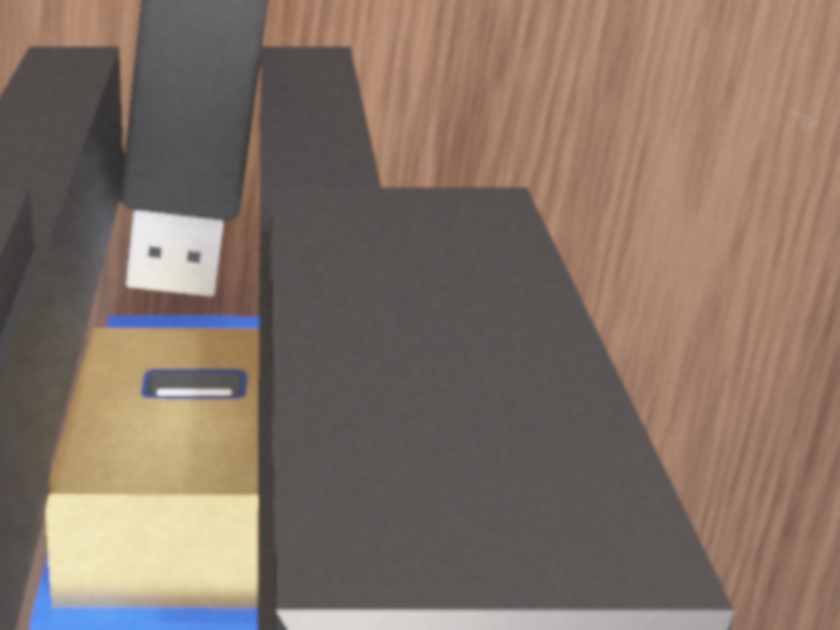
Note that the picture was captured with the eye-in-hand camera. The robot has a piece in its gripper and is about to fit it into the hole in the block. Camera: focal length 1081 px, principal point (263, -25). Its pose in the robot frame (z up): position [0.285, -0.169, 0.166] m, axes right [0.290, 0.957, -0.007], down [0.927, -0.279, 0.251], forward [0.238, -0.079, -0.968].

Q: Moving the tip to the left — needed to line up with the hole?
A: no
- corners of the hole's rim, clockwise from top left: (150, 372), (241, 373), (240, 395), (146, 394)
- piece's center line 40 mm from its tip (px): (204, 7)
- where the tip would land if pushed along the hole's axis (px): (172, 341)

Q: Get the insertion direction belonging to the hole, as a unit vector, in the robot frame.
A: [0.96, -0.29, 0.00]
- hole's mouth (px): (194, 383)

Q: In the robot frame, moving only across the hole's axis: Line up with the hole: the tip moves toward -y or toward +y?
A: +y

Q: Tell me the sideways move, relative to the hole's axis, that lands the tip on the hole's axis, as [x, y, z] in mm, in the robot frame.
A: [1.1, 3.6, 9.5]
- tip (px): (171, 283)

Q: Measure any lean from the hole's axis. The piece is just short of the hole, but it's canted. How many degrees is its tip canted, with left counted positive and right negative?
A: +7°

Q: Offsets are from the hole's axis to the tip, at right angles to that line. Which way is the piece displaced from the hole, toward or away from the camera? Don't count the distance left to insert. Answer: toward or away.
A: away

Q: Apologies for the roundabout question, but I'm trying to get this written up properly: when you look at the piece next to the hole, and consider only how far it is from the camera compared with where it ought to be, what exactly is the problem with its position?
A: It's too far from the camera

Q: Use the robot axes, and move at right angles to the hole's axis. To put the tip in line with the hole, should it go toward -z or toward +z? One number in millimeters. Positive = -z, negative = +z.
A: -10
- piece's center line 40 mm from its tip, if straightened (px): (164, 6)

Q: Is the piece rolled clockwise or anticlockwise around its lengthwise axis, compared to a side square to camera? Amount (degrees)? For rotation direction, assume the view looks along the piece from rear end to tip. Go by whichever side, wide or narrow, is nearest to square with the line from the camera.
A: clockwise, 1°
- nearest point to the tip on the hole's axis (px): (193, 322)
